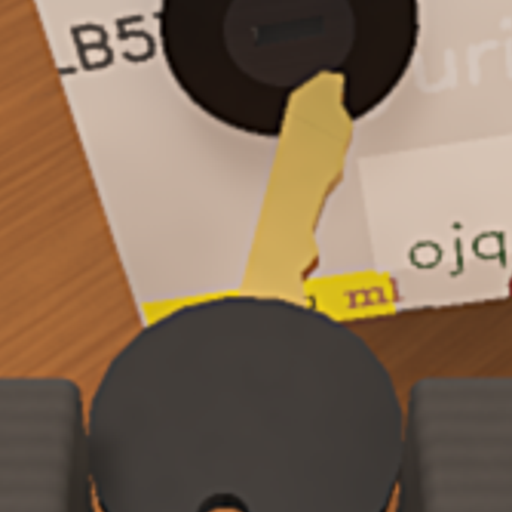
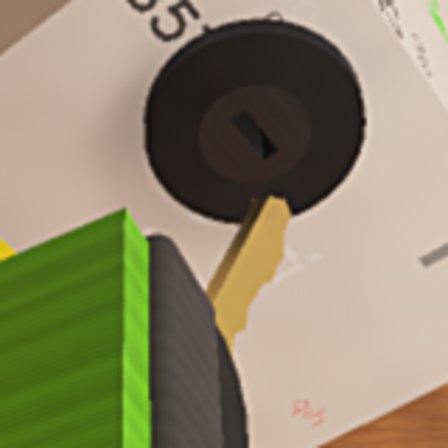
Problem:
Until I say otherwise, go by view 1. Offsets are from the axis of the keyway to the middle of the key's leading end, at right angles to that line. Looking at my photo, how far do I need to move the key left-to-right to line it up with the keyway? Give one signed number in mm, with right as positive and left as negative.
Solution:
-4 mm
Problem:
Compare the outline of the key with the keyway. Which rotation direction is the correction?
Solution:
Counterclockwise
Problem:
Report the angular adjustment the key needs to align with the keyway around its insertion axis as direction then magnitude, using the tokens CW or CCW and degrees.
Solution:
CCW 11
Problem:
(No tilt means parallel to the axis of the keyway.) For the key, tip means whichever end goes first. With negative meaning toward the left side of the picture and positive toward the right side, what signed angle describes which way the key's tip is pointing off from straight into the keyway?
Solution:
+14°
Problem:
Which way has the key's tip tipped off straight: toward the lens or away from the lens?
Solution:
Toward the lens, by 15°.
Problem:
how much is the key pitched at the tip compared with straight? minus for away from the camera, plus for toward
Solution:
+15°
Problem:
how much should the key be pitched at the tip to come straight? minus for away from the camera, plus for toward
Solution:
-15°
